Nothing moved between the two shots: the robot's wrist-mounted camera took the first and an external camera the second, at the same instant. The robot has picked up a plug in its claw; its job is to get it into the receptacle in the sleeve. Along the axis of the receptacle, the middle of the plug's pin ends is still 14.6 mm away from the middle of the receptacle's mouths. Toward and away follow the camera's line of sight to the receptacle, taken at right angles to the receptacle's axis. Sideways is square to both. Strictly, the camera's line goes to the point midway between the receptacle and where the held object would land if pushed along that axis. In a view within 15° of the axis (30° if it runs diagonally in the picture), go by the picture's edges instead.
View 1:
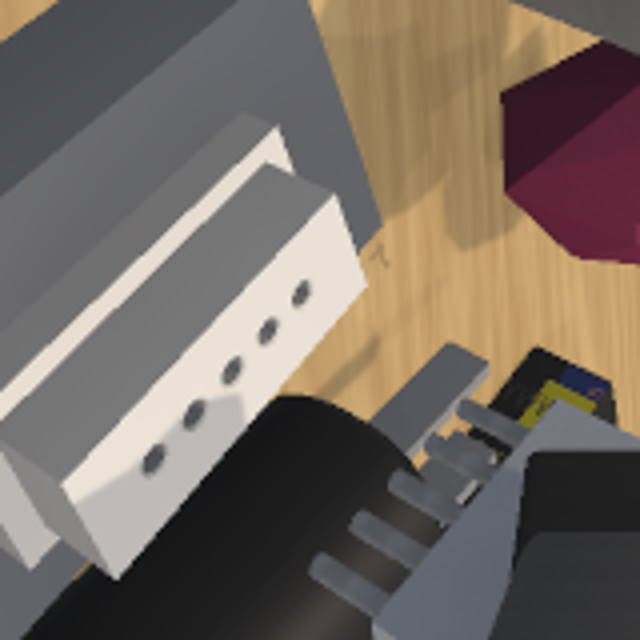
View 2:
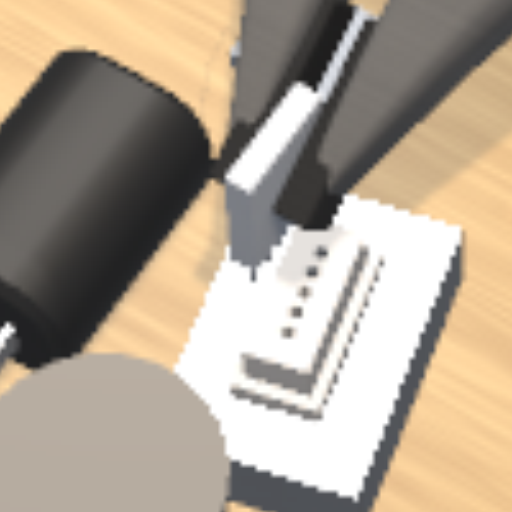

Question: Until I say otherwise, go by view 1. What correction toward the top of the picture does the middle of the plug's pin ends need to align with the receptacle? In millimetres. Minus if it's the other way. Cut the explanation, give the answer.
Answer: 1
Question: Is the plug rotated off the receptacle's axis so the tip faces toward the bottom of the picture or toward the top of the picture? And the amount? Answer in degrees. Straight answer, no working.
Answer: 1 deg down
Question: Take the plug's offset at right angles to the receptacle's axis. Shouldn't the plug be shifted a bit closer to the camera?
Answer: Yes
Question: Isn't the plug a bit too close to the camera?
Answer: No
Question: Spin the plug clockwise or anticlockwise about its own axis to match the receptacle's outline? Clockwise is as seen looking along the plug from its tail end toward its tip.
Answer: anticlockwise
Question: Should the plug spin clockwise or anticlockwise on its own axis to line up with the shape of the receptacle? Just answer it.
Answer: anticlockwise
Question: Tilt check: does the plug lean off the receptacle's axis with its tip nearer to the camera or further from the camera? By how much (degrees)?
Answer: 1 deg further
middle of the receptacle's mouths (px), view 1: (234, 371)
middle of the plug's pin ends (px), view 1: (395, 480)
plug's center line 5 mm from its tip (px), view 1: (450, 512)
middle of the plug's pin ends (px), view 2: (280, 242)
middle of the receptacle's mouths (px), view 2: (304, 292)
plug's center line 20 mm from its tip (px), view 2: (276, 176)
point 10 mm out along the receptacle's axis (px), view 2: (301, 260)
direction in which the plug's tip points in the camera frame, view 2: [-0.05, 0.63, 0.78]
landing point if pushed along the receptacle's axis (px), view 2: (285, 288)
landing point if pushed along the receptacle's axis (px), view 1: (249, 393)
